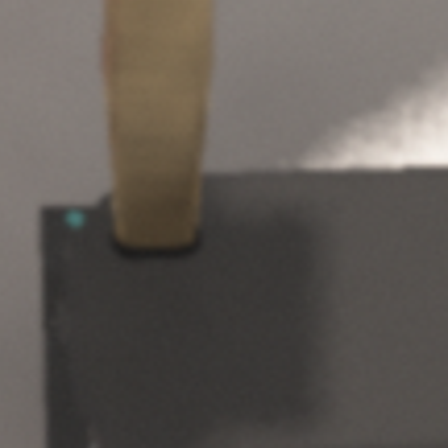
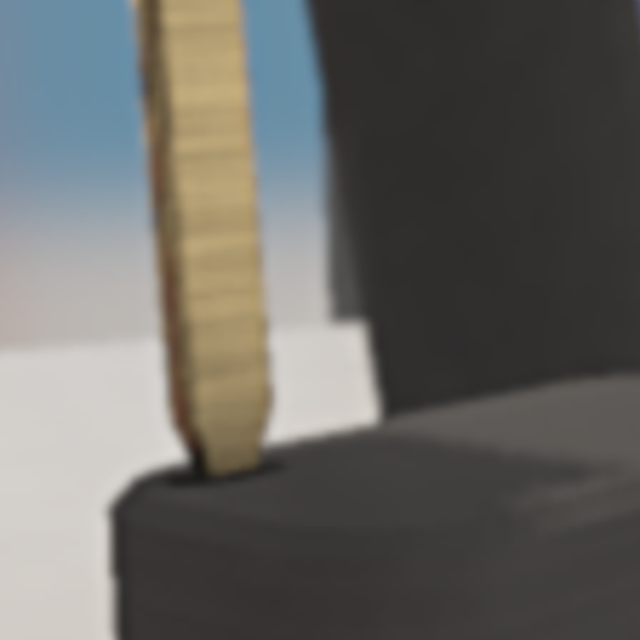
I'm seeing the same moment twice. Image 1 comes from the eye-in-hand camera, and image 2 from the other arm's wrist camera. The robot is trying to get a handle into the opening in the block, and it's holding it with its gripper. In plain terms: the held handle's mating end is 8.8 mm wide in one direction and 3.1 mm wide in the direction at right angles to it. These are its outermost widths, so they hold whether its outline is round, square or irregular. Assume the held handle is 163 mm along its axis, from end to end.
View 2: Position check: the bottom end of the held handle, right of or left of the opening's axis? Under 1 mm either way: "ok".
ok
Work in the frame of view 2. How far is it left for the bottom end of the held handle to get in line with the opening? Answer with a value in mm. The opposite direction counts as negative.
0.0
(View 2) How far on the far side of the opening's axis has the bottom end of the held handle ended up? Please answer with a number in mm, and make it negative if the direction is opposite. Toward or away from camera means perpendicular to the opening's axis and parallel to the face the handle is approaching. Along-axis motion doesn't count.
0.0
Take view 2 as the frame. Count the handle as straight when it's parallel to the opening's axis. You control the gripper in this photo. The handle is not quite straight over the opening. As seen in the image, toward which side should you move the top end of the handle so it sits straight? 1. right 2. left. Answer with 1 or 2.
1
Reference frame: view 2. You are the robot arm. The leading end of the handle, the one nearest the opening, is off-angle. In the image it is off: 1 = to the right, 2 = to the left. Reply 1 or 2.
1
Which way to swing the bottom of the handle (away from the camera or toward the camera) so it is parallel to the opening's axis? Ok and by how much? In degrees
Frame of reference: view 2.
away, 2 degrees
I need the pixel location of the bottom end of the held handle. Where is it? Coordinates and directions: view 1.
(155, 239)
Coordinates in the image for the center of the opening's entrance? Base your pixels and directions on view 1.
(155, 239)
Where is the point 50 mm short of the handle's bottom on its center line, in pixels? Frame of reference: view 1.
(157, 106)
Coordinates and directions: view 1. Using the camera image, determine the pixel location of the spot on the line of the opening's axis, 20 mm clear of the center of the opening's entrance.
(158, 205)
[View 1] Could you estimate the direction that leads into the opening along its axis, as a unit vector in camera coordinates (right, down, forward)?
[0.02, 0.24, 0.97]
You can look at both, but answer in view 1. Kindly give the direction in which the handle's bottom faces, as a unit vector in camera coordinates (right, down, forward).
[0.03, 0.29, 0.96]
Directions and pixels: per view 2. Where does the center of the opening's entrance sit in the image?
(226, 473)
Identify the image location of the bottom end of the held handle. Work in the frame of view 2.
(226, 469)
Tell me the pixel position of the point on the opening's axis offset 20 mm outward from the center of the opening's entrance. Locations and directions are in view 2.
(214, 191)
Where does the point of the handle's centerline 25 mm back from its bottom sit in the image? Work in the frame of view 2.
(197, 116)
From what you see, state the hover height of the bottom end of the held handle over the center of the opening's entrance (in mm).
0.3 mm
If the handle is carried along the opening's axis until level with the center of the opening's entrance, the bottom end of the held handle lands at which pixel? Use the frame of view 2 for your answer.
(226, 473)
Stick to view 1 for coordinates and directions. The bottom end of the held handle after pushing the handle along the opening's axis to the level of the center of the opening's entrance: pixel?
(155, 239)
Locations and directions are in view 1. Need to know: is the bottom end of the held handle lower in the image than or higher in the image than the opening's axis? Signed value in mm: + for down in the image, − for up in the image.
0.1
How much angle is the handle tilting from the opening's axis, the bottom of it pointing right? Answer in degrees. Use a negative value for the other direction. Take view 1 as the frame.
1
